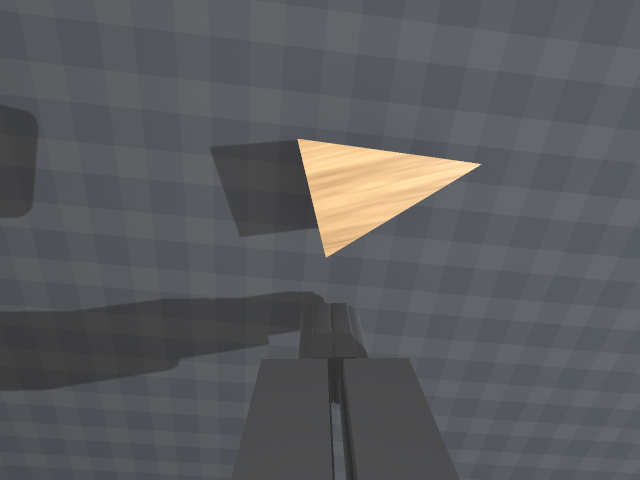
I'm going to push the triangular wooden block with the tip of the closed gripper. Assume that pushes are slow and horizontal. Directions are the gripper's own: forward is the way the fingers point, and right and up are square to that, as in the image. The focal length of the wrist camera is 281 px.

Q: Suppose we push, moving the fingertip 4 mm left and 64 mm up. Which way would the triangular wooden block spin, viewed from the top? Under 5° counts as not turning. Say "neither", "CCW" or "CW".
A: CW

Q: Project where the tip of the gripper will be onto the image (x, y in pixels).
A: (321, 190)

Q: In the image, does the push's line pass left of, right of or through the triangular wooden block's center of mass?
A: Left of it

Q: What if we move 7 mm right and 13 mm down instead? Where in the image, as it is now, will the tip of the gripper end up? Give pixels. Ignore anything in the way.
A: (344, 345)
